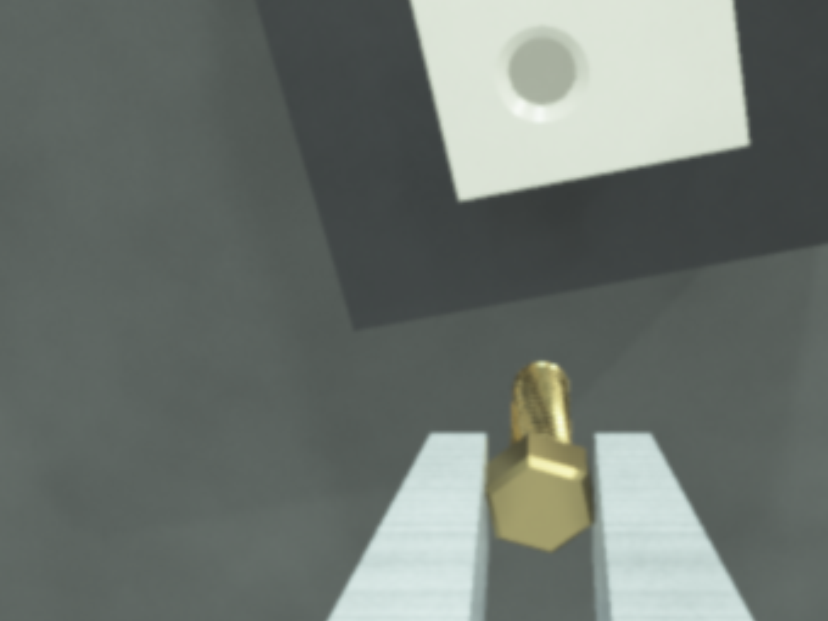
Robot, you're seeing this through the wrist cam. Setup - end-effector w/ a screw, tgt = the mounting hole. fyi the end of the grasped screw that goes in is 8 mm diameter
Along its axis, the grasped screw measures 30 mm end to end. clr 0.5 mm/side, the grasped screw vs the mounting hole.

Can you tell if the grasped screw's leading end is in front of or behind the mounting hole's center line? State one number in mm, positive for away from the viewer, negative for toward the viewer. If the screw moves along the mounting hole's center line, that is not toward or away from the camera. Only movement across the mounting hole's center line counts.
39

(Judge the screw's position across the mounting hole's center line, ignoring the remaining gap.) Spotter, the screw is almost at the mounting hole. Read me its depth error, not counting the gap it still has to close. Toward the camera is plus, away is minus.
-39 mm

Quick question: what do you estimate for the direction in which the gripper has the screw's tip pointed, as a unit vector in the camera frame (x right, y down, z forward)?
[0.00, -0.56, 0.83]

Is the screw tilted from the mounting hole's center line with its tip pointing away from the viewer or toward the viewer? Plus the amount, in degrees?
2 degrees toward

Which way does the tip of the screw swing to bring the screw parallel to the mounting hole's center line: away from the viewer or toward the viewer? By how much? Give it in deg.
2 degrees away

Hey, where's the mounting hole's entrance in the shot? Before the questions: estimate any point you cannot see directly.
[542, 75]

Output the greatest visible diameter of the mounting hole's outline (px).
70

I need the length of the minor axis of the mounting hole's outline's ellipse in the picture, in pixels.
68

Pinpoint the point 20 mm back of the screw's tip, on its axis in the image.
[540, 463]

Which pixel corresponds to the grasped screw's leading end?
[540, 386]

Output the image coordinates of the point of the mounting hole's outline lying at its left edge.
[507, 75]

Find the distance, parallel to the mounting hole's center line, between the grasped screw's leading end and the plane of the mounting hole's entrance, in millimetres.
Can't tell exactly from nearly end-on: roughly 0 to 16 mm. A side view would settle it.

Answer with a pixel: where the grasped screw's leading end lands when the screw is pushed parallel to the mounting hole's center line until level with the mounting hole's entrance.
[540, 345]
